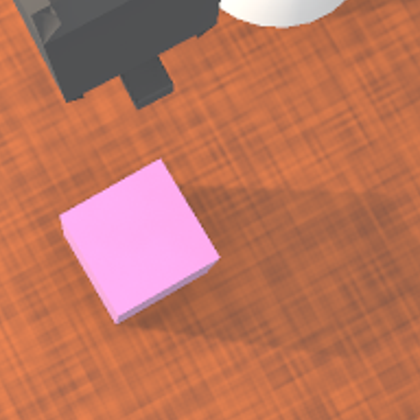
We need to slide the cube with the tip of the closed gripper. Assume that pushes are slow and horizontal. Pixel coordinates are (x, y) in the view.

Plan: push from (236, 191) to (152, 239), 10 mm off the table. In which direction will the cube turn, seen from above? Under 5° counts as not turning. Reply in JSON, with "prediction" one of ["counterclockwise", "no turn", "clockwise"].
{"prediction": "no turn"}
